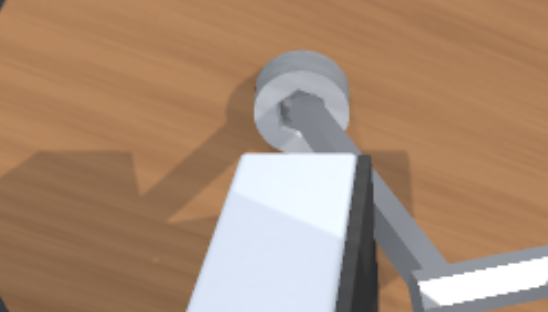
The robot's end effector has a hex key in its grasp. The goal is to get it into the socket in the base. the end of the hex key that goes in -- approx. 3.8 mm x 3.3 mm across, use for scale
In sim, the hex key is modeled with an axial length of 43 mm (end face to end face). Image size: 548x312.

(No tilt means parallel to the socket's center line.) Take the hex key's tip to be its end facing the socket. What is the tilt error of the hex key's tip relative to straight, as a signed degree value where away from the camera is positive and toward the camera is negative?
+9°

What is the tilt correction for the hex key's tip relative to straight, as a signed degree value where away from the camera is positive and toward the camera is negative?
-9°

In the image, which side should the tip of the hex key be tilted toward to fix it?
Right

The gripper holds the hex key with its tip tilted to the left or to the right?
The tip is tilted to the left.

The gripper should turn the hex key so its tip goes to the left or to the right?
So the tip goes to the right.

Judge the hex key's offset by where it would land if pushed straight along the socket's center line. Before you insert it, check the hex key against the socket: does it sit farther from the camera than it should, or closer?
Closer

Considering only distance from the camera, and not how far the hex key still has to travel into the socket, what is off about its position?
It is too close to the camera
